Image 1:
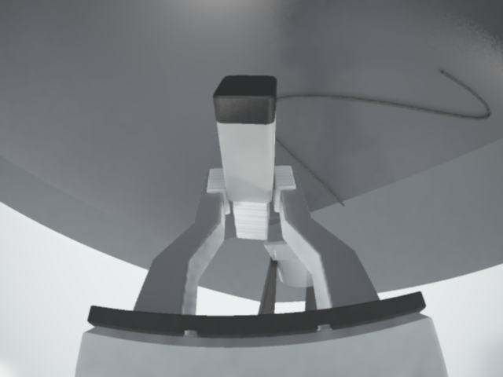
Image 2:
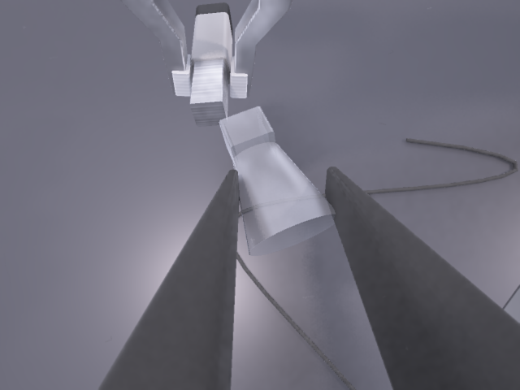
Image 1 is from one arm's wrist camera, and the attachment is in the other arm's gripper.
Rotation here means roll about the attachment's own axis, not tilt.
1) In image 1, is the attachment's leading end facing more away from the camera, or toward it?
toward
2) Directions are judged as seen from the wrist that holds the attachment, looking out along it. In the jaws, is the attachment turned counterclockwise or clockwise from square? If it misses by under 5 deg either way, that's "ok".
counterclockwise
